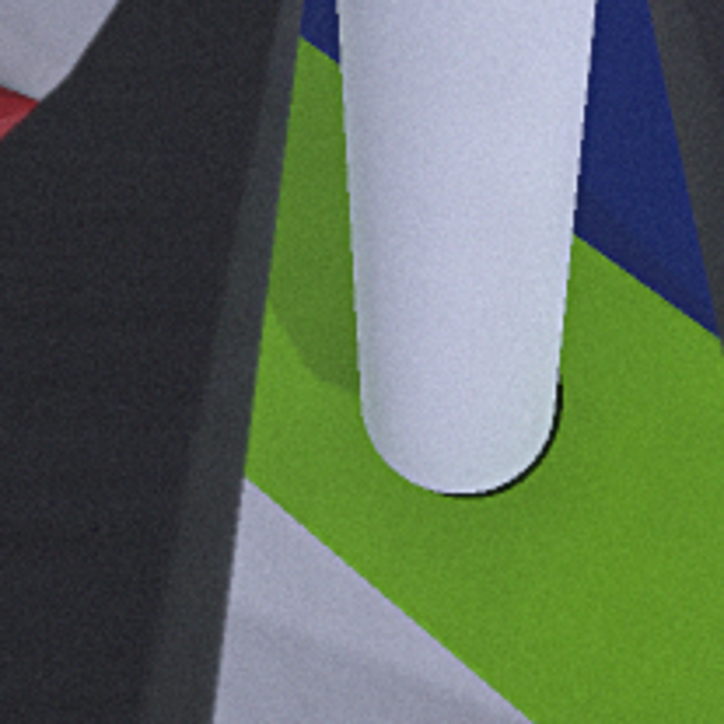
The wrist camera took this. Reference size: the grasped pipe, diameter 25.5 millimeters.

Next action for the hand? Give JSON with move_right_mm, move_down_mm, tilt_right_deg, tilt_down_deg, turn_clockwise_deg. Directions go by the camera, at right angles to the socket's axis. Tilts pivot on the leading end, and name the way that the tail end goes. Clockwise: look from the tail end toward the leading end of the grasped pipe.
{"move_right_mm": 0.8, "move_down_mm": -0.7, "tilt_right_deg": -6, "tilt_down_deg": 23, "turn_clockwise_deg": 0}
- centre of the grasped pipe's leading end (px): [457, 397]
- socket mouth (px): [467, 395]
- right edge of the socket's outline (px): [562, 394]
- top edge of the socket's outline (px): [466, 296]
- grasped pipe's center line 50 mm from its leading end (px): [462, 180]
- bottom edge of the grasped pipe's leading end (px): [459, 493]
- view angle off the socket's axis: 7°
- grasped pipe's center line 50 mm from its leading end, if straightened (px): [409, 359]
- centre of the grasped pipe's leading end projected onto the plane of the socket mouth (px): [461, 401]
